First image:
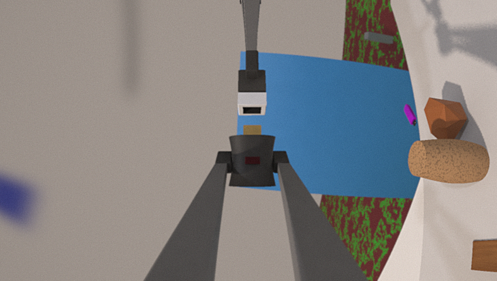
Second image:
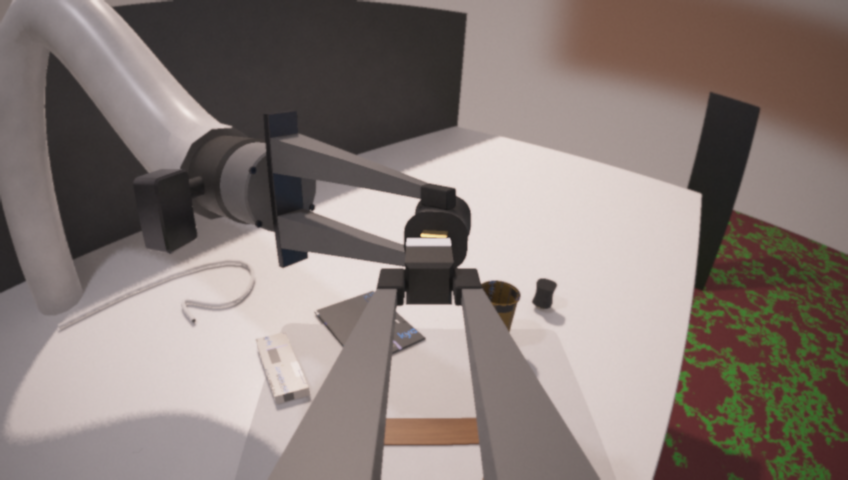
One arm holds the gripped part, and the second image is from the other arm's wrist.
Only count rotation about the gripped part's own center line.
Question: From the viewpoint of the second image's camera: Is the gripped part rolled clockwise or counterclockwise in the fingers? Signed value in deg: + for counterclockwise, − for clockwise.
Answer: 0.0
